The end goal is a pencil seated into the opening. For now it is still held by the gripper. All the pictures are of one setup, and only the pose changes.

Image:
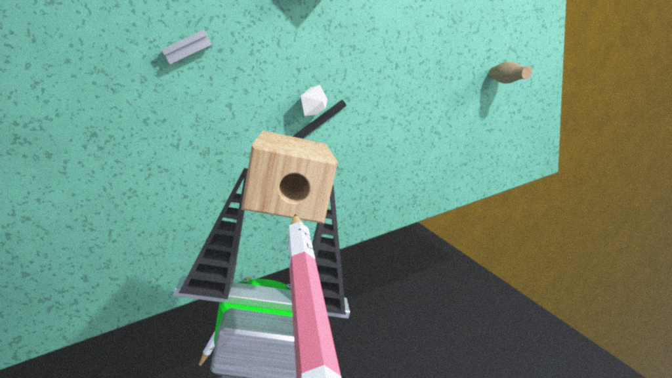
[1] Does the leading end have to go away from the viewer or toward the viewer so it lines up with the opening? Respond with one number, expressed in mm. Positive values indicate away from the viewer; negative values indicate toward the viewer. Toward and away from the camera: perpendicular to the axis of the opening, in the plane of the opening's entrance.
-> -10
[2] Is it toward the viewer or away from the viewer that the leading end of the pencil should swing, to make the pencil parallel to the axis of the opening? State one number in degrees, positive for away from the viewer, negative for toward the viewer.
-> 0
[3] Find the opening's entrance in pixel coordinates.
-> (294, 188)
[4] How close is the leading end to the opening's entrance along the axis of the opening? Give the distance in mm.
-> Hard to tell when looking along the axis: roughly 14 to 37 mm. A look from the side would help.

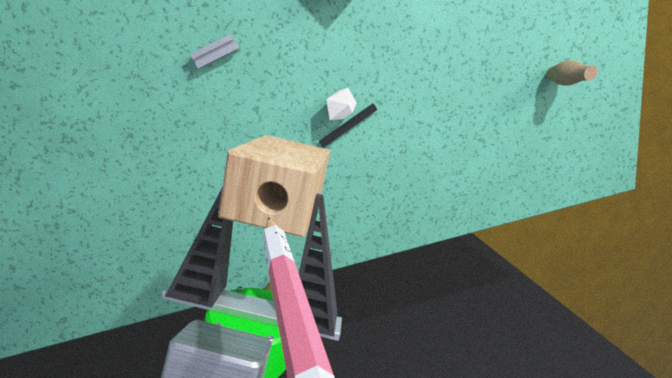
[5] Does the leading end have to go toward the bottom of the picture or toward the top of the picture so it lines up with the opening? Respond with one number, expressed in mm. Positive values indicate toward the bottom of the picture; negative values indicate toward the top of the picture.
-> -10
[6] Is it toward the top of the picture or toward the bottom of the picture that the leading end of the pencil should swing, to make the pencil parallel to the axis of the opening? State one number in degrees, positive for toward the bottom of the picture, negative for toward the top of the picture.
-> 0
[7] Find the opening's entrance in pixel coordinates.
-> (271, 198)
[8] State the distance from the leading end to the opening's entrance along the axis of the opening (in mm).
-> 5 mm

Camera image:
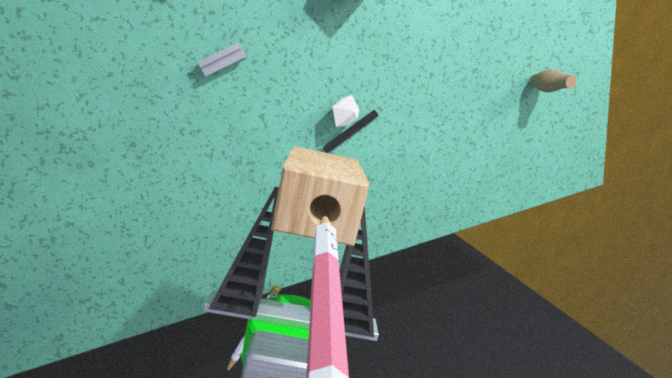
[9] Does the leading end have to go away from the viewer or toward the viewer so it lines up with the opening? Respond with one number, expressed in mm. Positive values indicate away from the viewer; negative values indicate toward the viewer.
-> 0
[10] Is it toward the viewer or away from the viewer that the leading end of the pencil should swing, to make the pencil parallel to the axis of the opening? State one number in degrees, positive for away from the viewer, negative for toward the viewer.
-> 0
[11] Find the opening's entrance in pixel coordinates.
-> (324, 210)
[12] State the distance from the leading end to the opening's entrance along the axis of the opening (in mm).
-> 9 mm

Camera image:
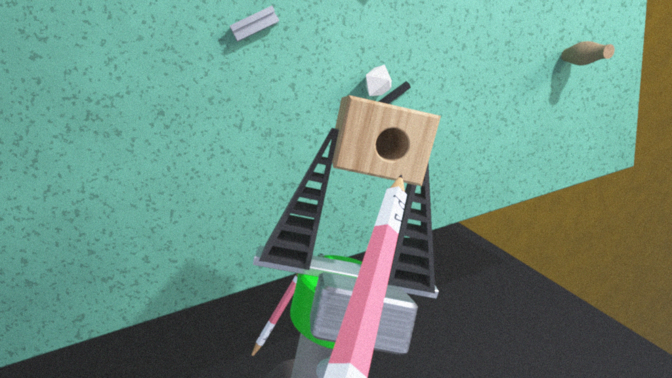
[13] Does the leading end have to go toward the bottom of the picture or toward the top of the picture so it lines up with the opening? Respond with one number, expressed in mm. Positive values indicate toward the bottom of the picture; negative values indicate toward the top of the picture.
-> -15
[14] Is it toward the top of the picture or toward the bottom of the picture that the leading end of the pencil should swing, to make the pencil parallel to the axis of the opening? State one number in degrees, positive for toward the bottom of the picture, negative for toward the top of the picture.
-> 12
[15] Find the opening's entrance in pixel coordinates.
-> (392, 144)
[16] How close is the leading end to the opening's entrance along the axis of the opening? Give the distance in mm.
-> Hard to tell when looking along the axis: roughly 7 to 27 mm. A look from the side would help.

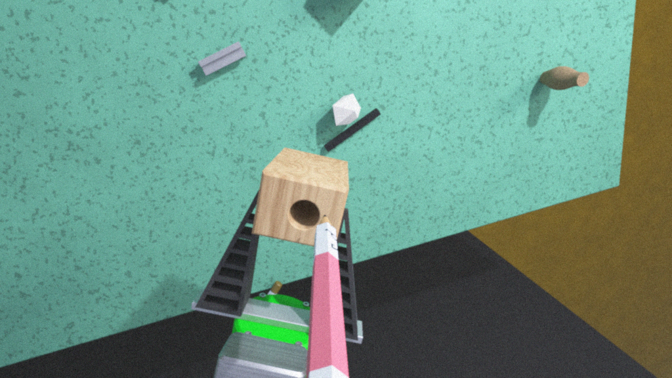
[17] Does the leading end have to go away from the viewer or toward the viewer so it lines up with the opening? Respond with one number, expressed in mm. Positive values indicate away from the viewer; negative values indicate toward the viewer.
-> 6
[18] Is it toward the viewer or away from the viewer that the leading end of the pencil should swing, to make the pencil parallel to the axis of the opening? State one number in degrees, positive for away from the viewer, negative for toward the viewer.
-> -2
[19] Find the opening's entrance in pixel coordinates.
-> (304, 215)
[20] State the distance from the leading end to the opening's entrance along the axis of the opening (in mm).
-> 9 mm

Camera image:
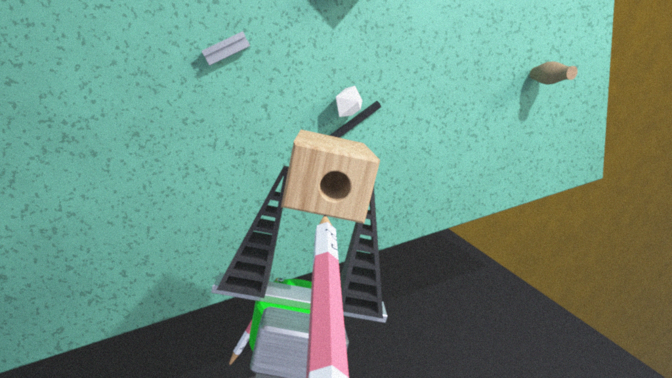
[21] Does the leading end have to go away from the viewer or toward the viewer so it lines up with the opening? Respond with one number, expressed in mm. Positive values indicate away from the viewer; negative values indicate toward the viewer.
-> -13
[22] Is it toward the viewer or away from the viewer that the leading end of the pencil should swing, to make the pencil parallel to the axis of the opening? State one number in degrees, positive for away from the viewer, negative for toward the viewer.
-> 1
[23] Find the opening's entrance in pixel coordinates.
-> (335, 186)
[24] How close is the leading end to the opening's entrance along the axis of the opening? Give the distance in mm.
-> Hard to tell when looking along the axis: roughly 9 to 30 mm. A look from the side would help.

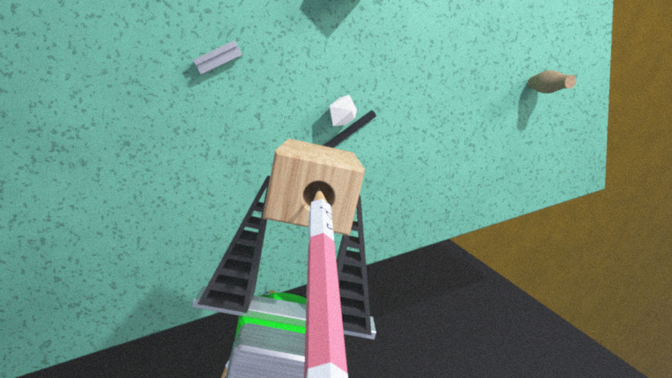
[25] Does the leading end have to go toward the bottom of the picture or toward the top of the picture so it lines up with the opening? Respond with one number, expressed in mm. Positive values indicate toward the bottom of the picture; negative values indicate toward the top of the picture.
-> 5
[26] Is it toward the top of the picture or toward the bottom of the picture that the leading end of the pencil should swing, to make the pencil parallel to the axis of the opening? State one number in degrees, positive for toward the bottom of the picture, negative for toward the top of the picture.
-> 9
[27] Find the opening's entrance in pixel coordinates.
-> (318, 197)
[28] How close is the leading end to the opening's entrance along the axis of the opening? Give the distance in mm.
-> Hard to tell when looking along the axis: roughly 1 to 22 mm. A look from the side would help.

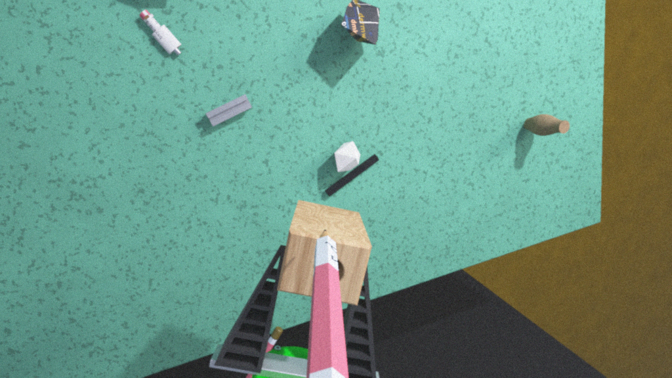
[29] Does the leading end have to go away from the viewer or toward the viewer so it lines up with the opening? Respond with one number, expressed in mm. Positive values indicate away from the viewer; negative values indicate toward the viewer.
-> 29
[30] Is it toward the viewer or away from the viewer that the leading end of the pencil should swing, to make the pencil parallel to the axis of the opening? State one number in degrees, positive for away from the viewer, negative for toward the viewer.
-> 0
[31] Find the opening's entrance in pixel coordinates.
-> (328, 271)
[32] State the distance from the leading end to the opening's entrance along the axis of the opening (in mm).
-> 10 mm
